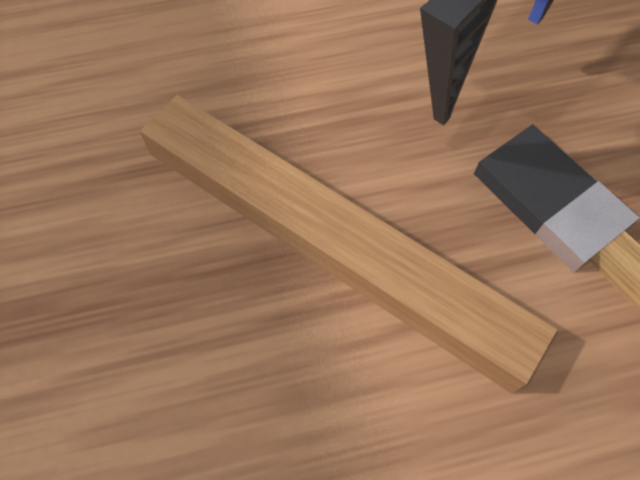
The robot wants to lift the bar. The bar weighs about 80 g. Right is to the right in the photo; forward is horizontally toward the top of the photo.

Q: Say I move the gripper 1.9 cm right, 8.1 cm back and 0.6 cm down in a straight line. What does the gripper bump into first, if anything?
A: Nothing
